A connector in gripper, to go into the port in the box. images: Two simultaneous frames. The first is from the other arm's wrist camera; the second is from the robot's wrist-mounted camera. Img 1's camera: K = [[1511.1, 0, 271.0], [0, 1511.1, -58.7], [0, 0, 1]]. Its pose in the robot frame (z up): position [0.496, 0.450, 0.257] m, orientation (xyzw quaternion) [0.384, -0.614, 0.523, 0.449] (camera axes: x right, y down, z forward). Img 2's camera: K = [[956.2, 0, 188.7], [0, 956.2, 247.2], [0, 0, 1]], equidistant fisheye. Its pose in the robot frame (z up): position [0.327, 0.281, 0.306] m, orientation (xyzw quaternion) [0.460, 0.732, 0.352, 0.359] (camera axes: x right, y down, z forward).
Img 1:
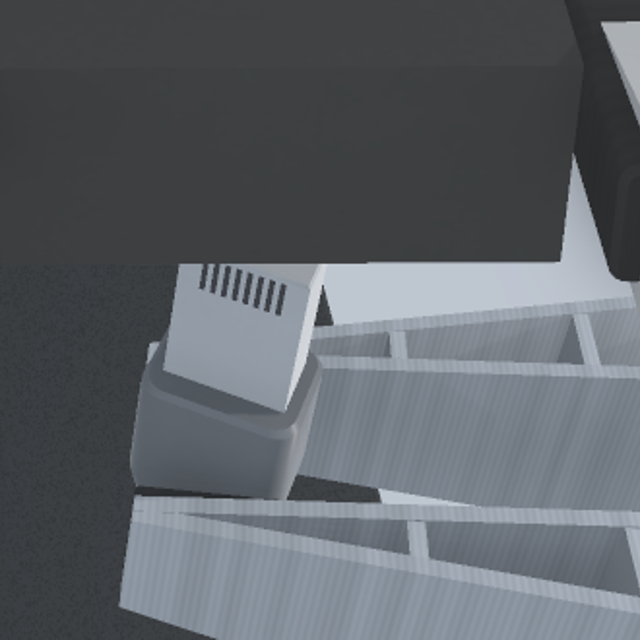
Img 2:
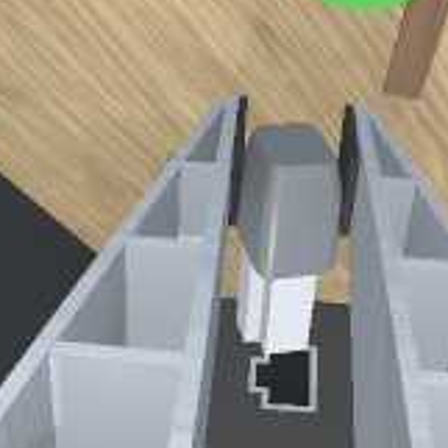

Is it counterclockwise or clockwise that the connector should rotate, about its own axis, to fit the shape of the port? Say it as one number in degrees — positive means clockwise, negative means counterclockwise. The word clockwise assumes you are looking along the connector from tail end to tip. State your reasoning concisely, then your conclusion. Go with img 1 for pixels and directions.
Across its tip, its midline runs from x=195, y=222 to x=321, y=264
Matched to the port, that would run from x=191, y=235 to x=324, y=251
So it's rolled about 18° counterclockwise
=> +18
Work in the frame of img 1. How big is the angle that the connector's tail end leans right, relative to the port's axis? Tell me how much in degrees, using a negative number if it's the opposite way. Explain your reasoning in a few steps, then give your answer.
Tip at x=258, y=243
30 mm back along its center line: x=213, y=481
If it were straight, that would be at x=262, y=478
The difference has a component of 48.1 px left
At about 10.37 px/mm, that's 48.1 / 10.37 = 4.6 mm
Its tail end leans asin(4.6 / 30) = 9° that way, so its tip points right
=> -9
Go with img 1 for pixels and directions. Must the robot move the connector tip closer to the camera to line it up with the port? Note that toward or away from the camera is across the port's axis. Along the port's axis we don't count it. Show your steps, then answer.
Img 1: tip at x=258, y=243, port at x=244, y=152
Img 2: tip at x=274, y=328, port at x=289, y=377
Let g be the gap along the axis, d the offset away from img 1's camera, and s the offset to the right in img 1
s ≈ 1.0 mm
In img 1 it looks 7.8 mm out along the axis: 0.78 g - 0.62 d = 7.8
In img 2 it looks -3.2 mm across the axis (right is positive): -1.0 d + 0.04 s = -3.2
Solving: g = 12.6 mm, d = 3.2 mm
=> Yes
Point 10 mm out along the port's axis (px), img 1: x=246, y=246
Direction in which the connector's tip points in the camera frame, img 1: [0.15, -0.86, -0.49]
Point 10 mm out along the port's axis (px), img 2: x=294, y=336
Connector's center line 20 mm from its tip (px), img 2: x=286, y=219
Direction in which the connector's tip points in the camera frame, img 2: [-0.03, 0.82, 0.57]
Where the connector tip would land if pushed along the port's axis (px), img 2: x=269, y=379
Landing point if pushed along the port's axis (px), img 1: x=256, y=127
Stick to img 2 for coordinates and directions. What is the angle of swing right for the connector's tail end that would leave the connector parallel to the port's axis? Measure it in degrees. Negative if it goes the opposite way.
-1
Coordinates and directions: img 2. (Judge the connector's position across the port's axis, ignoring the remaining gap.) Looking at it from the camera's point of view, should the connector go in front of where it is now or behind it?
behind
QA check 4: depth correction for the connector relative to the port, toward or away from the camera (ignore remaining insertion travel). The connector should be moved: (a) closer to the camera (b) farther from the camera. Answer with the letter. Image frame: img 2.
b
